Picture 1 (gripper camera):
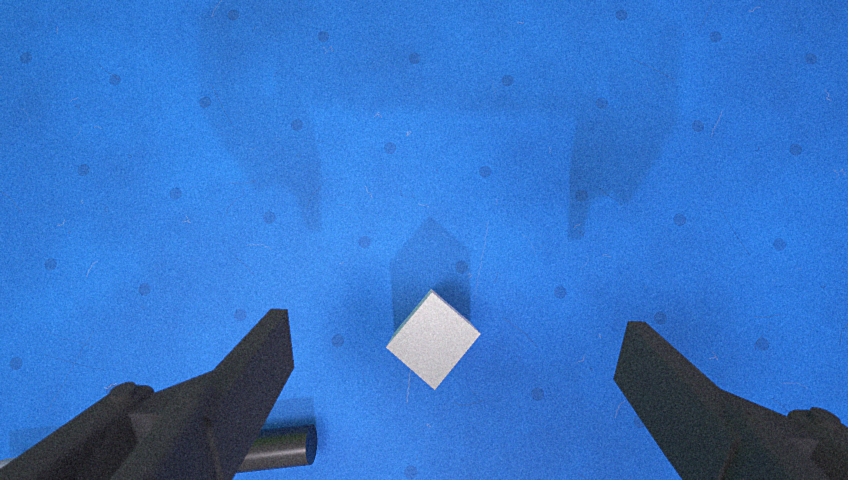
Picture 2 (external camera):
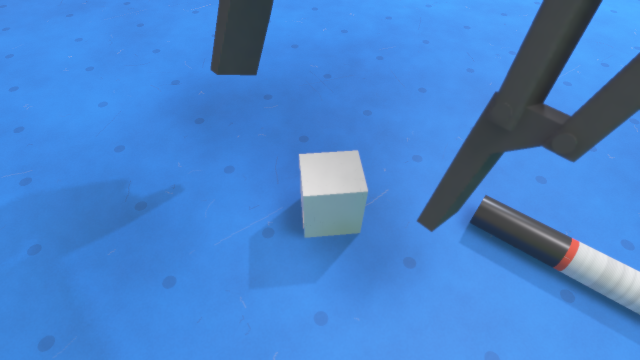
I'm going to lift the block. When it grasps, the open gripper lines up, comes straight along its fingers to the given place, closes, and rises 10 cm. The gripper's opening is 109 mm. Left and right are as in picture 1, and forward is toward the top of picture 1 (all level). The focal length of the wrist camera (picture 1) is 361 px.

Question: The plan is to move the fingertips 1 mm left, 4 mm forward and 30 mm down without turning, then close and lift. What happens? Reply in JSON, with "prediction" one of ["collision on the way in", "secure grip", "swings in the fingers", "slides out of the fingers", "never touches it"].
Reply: {"prediction": "secure grip"}

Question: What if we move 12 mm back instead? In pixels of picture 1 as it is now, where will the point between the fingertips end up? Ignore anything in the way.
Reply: [455, 382]

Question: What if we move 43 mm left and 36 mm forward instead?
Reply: [329, 236]
